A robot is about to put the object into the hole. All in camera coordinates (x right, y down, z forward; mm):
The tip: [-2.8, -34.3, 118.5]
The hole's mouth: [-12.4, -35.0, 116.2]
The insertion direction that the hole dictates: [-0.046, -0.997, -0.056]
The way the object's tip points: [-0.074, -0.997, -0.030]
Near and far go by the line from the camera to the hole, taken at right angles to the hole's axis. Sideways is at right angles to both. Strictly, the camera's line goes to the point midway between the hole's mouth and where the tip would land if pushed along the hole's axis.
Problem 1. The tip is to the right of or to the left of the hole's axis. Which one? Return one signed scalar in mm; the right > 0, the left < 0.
9.6
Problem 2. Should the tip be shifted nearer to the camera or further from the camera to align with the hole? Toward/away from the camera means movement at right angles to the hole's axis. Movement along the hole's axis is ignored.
nearer
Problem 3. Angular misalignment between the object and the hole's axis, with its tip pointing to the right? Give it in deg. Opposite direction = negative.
-2
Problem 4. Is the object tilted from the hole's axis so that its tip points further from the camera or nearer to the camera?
further
